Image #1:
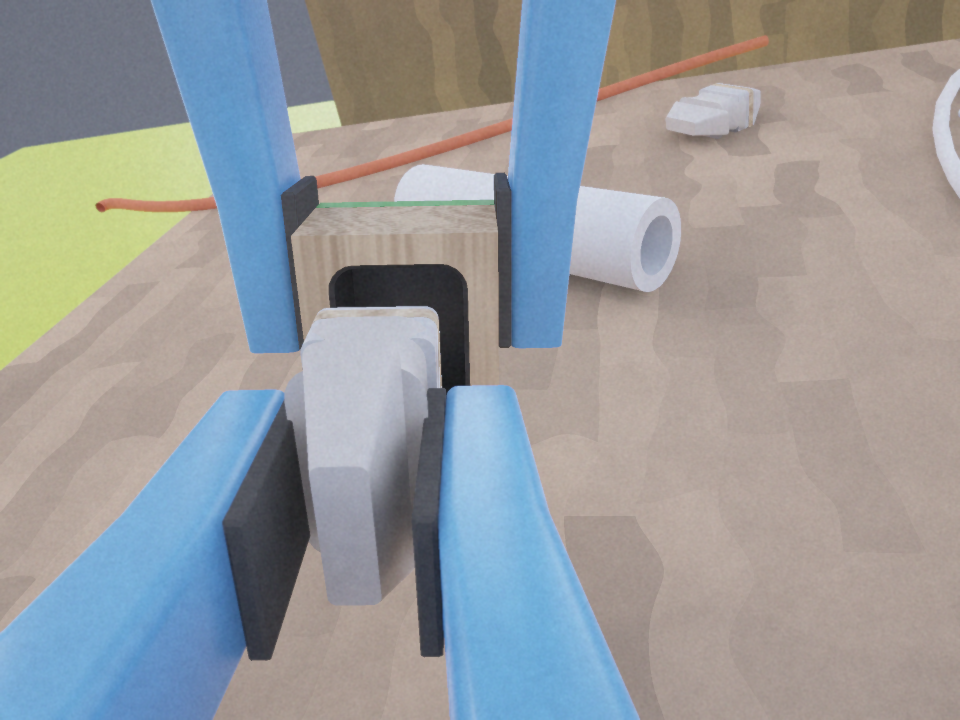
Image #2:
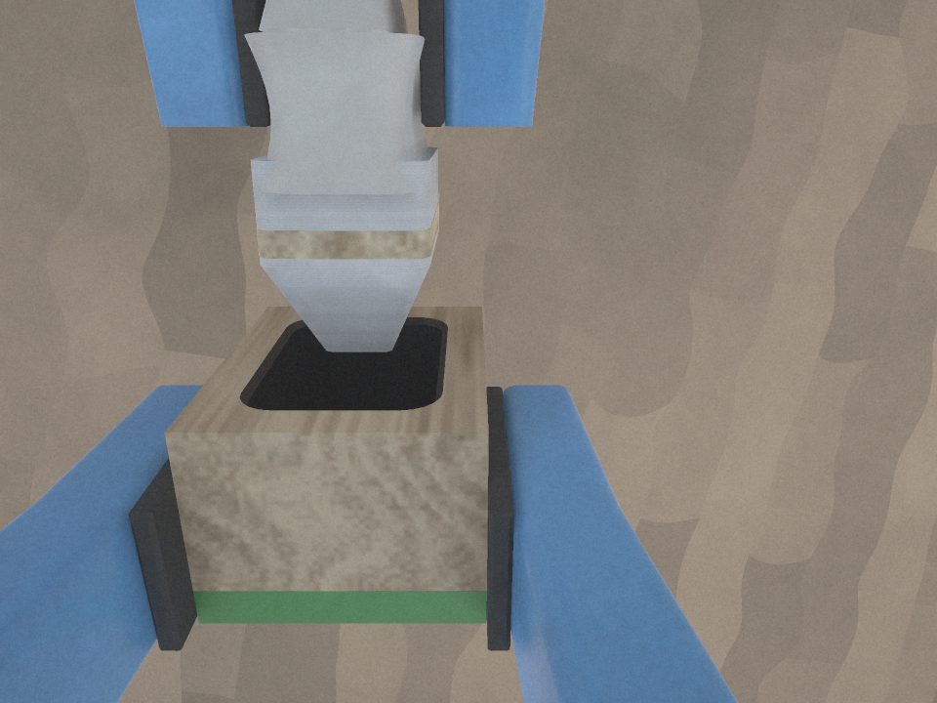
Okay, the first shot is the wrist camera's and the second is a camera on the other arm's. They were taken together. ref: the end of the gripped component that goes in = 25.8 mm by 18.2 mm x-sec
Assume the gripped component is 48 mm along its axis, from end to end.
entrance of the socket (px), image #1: [402, 350]
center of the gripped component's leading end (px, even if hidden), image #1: [390, 349]
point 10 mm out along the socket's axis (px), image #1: [396, 375]
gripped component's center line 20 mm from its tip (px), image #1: [376, 411]
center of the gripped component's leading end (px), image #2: [364, 337]
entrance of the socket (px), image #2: [355, 356]
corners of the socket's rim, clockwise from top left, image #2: [297, 319], [443, 319], [434, 406], [239, 406]
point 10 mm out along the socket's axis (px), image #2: [351, 283]
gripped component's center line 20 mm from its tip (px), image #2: [357, 176]
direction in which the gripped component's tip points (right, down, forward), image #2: [0.00, 0.95, 0.33]
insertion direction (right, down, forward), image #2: [0.00, 0.93, 0.37]
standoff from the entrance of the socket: 3.4 mm
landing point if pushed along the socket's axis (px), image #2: [366, 361]
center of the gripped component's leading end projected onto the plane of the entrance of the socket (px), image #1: [392, 342]

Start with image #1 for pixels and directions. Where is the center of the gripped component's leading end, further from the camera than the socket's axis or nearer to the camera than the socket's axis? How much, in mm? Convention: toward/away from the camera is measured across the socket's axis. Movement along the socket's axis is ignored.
nearer, 1.1 mm

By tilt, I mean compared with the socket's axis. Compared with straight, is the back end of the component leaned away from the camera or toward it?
Away from the camera

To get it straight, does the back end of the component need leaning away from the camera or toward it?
Toward the camera

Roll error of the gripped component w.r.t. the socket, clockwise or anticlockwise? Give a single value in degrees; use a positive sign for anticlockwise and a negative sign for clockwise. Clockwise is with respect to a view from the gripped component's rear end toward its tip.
0

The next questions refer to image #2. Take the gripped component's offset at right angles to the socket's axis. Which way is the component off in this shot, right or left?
It's off to the right.

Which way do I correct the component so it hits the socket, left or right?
left

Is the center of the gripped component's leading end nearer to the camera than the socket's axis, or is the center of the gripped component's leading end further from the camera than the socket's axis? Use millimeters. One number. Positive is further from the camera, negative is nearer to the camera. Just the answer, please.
-1.8
